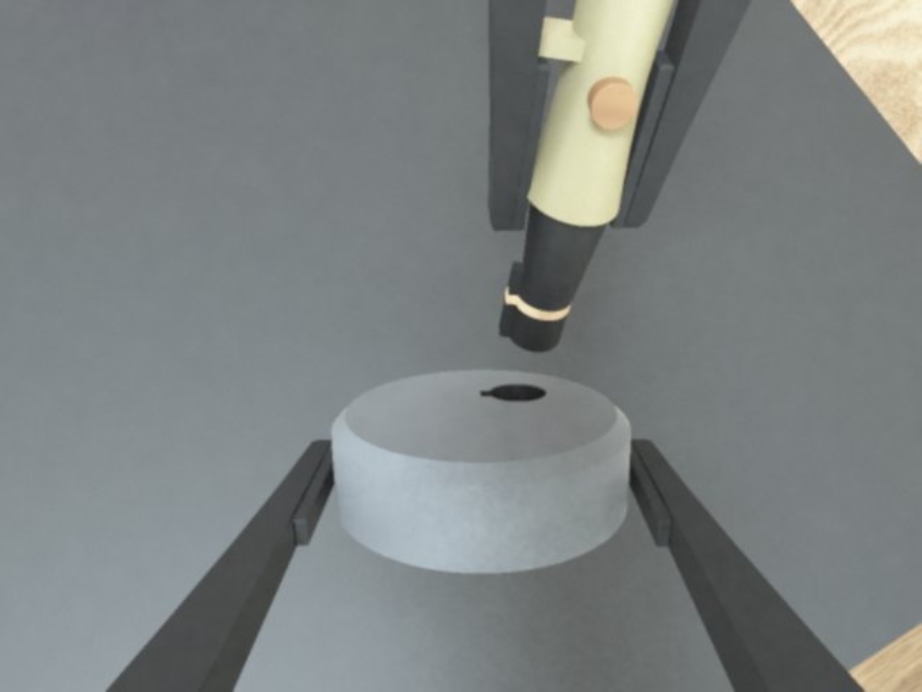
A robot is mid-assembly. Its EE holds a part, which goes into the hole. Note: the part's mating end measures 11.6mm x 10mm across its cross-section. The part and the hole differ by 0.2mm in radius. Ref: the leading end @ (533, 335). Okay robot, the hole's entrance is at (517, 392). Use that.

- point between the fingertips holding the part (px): (565, 221)
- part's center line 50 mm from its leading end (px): (607, 61)
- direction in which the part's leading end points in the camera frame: [-0.13, 0.75, 0.65]
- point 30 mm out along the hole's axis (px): (518, 229)
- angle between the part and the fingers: 12.5°
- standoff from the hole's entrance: 10.0 mm
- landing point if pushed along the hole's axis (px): (532, 386)

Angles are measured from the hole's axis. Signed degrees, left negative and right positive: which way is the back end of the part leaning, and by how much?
+11.1°

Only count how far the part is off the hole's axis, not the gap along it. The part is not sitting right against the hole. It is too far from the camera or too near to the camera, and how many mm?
Too far from the camera, by 3.8 mm.

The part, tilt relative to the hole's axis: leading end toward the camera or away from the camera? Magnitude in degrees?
away, 25.9°

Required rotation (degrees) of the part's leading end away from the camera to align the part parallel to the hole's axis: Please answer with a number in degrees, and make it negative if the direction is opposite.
-25.9
